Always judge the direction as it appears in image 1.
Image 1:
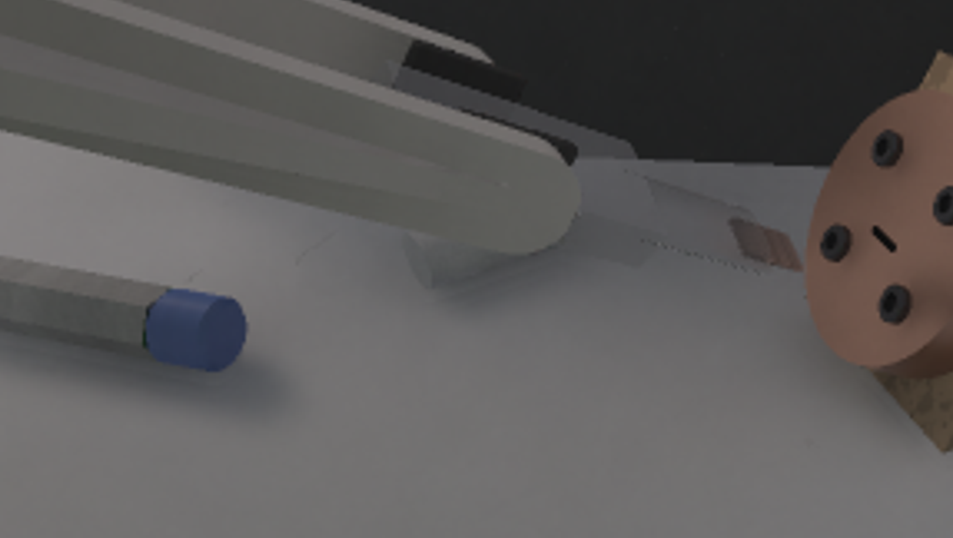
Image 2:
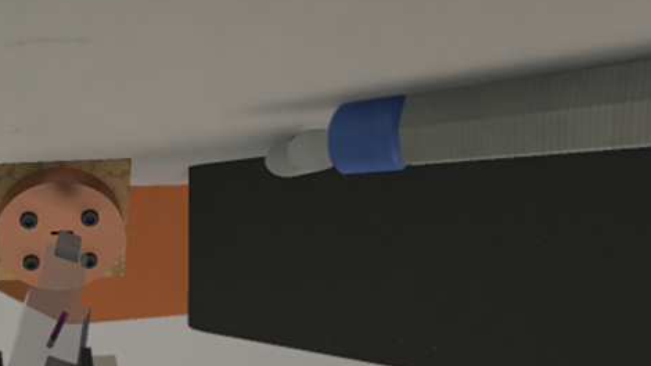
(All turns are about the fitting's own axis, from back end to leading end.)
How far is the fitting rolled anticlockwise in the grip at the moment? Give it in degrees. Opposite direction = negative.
-19
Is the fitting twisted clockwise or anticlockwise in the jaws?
clockwise
